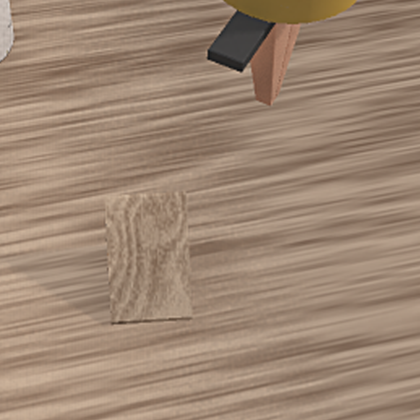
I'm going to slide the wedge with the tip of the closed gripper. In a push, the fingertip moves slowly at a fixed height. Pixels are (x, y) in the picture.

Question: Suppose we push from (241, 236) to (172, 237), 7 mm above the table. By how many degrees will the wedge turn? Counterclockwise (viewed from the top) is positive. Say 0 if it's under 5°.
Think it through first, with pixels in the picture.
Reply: In the picture, it goes mostly left.
The center of mass is at (147, 253). Projected to the push's height, it's at (147, 262).
The push's line passes above the center of mass.
Pushing left, above the center of mass, turns it counterclockwise.
Answer: 16
